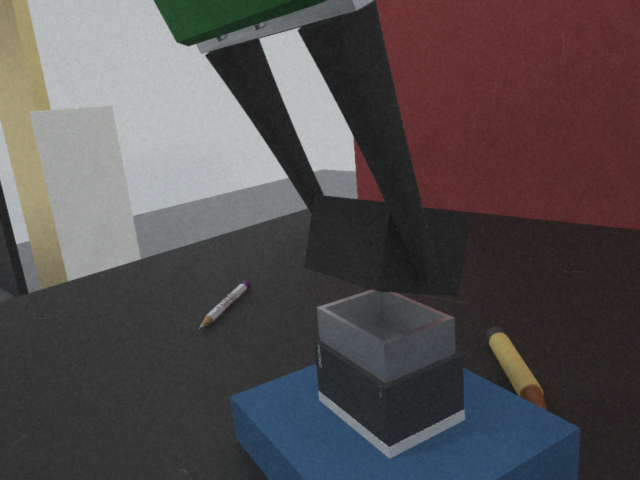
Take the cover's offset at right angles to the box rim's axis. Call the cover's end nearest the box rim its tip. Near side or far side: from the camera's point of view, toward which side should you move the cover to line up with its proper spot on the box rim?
Near side
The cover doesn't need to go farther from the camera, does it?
No, it doesn't.
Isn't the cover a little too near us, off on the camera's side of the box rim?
No
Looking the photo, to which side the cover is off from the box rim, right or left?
Left
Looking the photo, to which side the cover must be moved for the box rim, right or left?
Right
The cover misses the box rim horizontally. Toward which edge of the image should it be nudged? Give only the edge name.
right
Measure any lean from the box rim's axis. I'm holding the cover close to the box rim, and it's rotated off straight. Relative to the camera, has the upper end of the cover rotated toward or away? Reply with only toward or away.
away
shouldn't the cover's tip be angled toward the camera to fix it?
no
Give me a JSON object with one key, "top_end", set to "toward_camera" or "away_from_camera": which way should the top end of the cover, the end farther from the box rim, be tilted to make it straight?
{"top_end": "toward_camera"}
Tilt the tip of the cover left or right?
Right
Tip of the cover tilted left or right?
Left
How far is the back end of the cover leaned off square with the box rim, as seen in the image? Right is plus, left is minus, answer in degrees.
12.0°
